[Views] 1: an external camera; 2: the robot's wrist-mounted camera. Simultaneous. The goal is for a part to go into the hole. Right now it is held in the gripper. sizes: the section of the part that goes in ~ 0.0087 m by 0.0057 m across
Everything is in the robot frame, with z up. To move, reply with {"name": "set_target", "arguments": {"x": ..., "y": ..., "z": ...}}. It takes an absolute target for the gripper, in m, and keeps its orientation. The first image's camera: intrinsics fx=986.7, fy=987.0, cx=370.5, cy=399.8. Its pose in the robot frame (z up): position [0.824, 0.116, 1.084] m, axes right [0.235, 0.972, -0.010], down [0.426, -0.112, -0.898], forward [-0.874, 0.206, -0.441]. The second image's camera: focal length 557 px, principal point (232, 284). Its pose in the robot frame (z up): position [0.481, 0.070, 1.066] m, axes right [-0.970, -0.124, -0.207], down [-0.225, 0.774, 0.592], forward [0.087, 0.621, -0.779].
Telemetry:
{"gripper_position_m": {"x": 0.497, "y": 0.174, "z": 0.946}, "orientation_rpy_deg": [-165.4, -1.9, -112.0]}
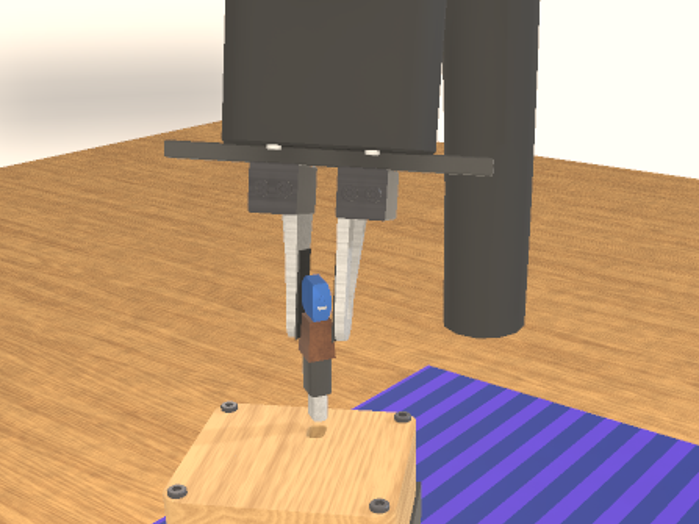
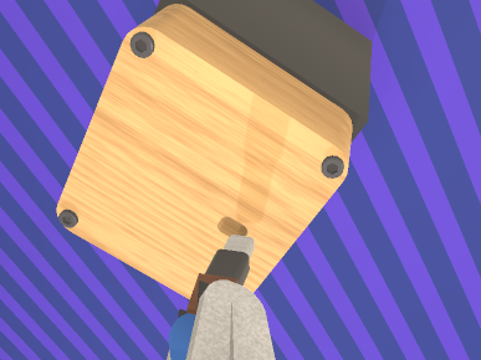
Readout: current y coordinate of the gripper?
0.174 m

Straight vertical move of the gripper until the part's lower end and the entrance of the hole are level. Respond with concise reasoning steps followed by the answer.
Now at {"x": 0.497, "y": 0.174, "z": 0.946}
Move by {"x": 0.000, "y": 0.000, "z": -0.004}
x: 0.497 + 0.000 = 0.497
y: 0.174 + 0.000 = 0.174
z: 0.946 - 0.004 = 0.942
So: {"name": "set_target", "arguments": {"x": 0.497, "y": 0.174, "z": 0.942}}
